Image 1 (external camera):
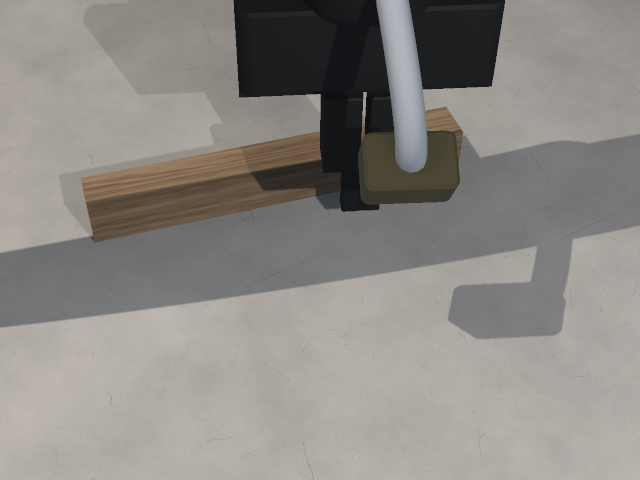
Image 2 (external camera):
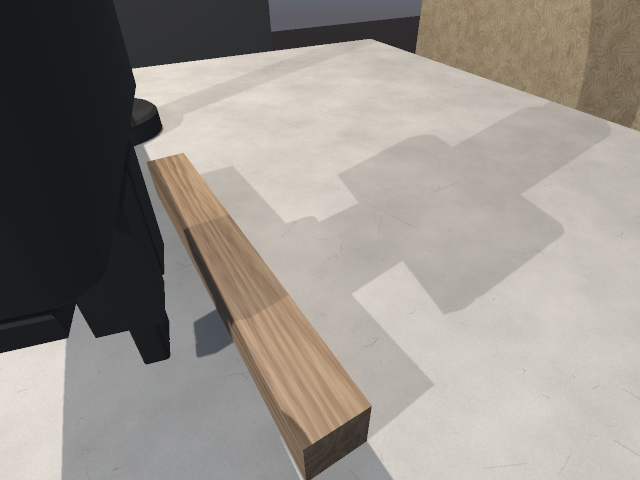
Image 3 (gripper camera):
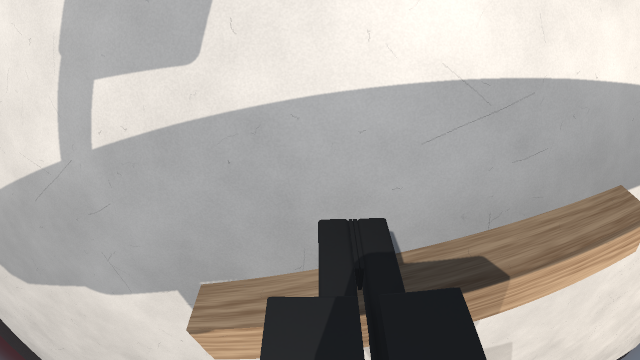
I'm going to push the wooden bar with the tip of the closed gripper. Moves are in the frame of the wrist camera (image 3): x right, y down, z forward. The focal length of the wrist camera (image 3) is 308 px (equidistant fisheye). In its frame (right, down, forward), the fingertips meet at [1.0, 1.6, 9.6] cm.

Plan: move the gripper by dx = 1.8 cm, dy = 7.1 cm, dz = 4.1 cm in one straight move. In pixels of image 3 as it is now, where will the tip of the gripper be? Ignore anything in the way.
[374, 351]

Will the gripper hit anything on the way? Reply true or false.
true

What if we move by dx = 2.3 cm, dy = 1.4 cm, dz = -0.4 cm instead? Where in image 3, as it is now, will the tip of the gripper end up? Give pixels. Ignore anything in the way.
[423, 272]

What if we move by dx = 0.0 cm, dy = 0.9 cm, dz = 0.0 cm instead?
[351, 257]

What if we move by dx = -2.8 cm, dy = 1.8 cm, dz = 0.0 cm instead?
[265, 282]
